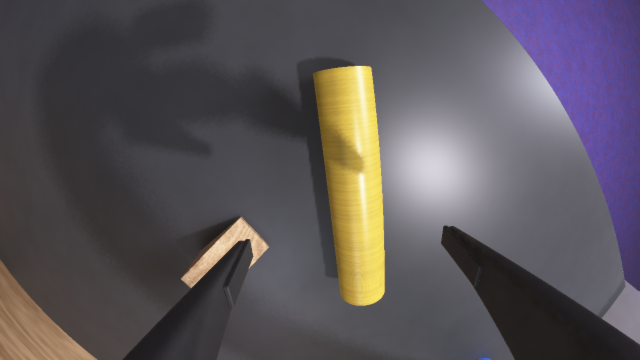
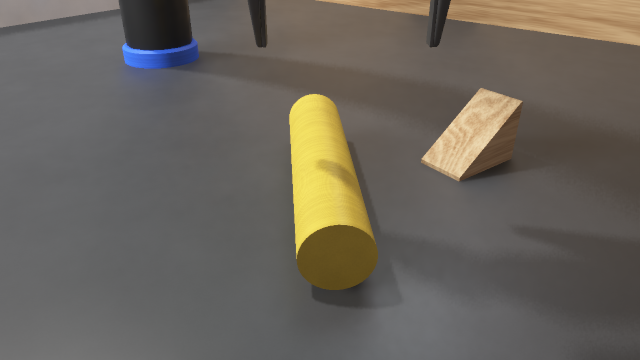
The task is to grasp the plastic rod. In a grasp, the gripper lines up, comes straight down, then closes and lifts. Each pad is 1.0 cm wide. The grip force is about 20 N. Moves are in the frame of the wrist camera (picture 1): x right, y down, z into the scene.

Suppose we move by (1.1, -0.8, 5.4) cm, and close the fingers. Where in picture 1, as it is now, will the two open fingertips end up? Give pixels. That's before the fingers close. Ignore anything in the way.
(289, 215) and (422, 206)

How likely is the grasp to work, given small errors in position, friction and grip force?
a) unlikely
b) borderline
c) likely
a

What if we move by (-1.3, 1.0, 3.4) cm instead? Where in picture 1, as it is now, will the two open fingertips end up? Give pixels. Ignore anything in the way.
(246, 248) and (396, 240)

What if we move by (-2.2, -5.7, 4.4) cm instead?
(234, 137) and (376, 128)

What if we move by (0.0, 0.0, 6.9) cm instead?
(276, 223) and (400, 215)

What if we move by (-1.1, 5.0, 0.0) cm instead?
(237, 337) and (411, 330)
